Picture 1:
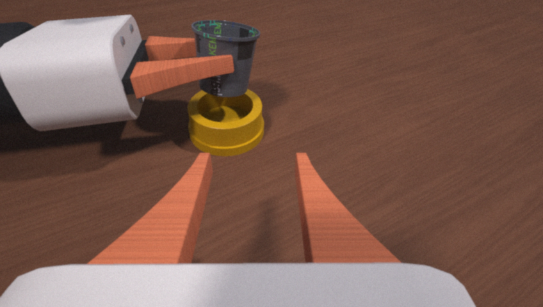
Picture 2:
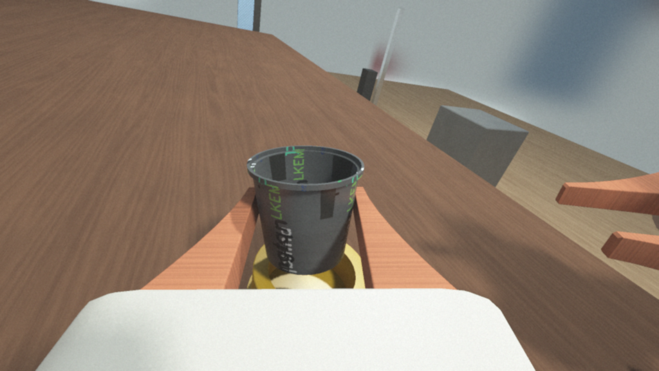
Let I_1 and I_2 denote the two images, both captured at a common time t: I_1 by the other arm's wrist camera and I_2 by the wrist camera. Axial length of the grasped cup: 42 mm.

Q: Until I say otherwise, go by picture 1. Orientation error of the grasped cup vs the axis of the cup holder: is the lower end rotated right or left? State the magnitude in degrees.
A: 6.7° left

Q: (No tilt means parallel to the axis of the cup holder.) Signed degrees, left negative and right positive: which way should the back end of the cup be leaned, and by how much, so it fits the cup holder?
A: -6.7°

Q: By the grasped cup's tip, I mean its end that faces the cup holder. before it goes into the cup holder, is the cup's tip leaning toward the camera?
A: yes

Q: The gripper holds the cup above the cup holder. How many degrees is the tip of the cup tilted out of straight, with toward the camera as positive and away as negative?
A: +9.6°

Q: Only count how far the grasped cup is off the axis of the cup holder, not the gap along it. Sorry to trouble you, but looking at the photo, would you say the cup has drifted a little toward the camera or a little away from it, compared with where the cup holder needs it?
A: away

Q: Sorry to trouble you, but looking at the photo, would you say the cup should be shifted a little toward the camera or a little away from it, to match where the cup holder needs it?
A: toward
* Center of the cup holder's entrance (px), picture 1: [225, 104]
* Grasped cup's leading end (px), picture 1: [223, 86]
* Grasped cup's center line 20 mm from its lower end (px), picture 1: [224, 60]
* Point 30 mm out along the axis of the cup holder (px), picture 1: [222, 69]
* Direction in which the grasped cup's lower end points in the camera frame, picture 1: [-0.13, 0.82, 0.56]
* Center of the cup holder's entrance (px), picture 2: [312, 268]
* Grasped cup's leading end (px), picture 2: [305, 248]
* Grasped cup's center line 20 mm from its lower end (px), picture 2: [305, 210]
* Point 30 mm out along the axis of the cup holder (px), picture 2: [324, 221]
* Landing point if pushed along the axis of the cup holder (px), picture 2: [301, 266]
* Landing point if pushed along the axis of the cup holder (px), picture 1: [224, 100]

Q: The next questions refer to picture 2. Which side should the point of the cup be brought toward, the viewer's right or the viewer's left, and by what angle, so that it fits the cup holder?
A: The viewer's left, 10.1°

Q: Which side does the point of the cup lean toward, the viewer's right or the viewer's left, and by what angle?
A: The viewer's right, 10.1°
